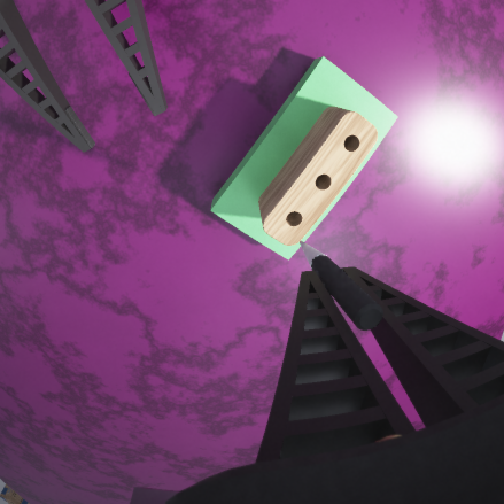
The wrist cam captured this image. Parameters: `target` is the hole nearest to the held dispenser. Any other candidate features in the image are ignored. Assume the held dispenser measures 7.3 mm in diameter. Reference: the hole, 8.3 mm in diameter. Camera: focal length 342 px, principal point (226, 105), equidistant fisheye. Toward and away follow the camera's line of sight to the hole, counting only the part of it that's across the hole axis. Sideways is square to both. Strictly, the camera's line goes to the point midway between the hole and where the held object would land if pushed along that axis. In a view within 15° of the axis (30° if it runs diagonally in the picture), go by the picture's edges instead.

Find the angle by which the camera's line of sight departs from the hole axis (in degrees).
25°
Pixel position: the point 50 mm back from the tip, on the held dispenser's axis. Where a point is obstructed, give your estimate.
(334, 279)
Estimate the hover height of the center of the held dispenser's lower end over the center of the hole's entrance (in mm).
22.2 mm
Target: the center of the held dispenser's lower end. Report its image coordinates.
(301, 242)
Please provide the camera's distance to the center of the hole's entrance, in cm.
17.6 cm
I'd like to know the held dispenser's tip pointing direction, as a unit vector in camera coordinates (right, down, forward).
[0.00, 0.15, 0.99]
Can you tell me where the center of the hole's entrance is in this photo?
(294, 219)
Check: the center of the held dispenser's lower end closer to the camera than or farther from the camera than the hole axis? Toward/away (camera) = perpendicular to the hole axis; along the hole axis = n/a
Farther
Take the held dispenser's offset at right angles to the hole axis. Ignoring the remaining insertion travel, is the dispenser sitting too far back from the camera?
Yes.
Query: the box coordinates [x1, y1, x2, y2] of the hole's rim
[286, 211, 302, 226]
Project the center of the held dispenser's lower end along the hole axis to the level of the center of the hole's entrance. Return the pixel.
(293, 222)
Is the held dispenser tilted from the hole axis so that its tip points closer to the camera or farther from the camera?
Farther
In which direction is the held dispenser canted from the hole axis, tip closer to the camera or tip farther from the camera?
Farther
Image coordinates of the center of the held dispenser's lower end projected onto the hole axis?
(302, 238)
